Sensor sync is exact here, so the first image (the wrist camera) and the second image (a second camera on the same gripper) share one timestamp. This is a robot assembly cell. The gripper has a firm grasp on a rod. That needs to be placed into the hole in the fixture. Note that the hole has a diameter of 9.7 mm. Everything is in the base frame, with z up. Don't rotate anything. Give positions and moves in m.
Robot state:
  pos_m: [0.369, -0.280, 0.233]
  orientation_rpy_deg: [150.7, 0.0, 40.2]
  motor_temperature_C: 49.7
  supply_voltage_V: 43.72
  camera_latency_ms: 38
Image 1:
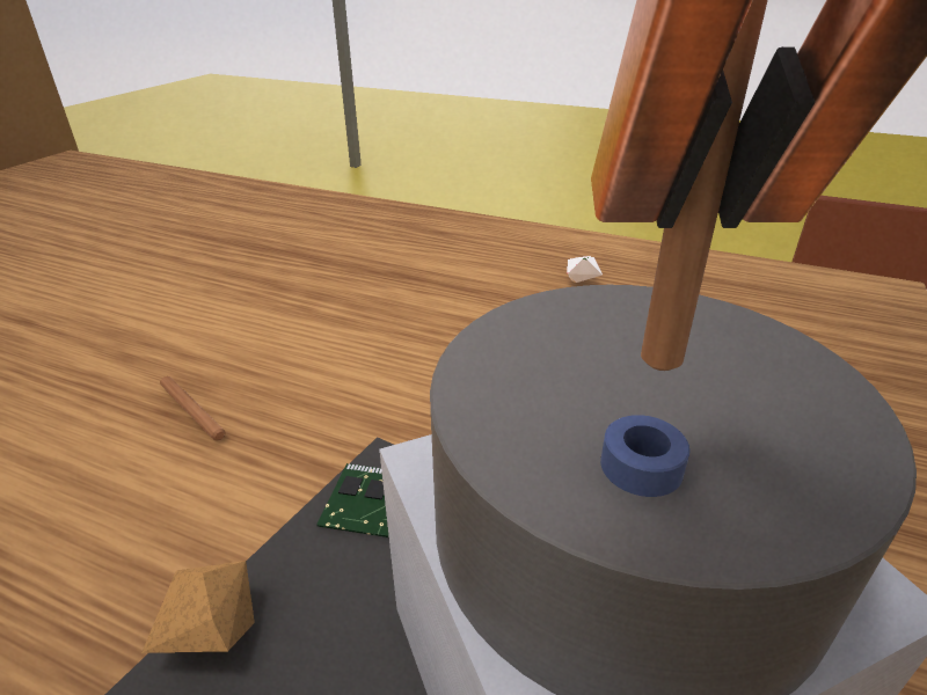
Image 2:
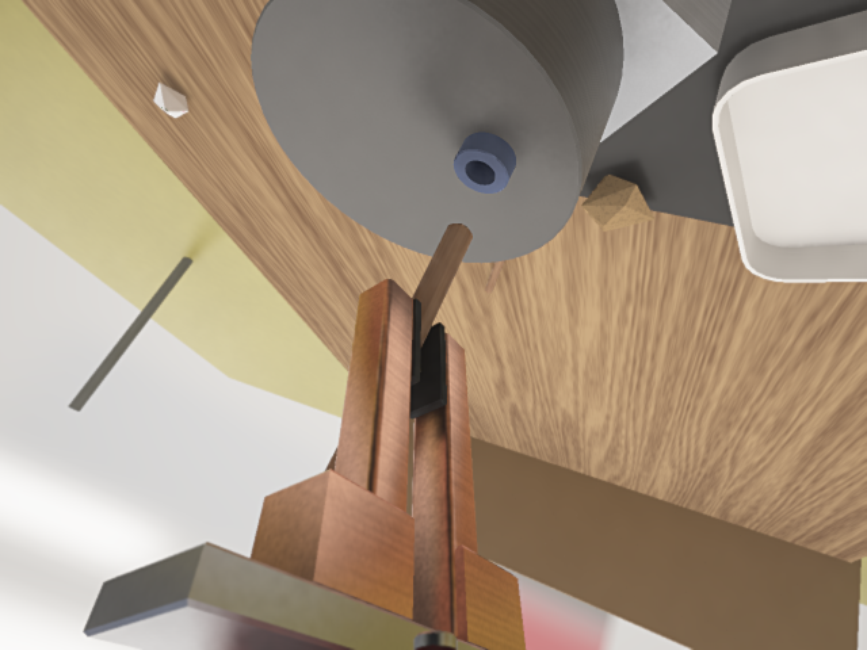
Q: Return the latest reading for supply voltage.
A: 43.72 V

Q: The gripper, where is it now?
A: [0.369, -0.280, 0.233]

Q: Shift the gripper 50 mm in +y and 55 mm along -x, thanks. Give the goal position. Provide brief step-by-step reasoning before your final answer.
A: Now at [0.369, -0.280, 0.233]
Move by [-0.055, 0.050, 0.000]
x: 0.369 - 0.055 = 0.314
y: -0.280 + 0.050 = -0.230
z: 0.233 + 0.000 = 0.233
=> [0.314, -0.230, 0.233]
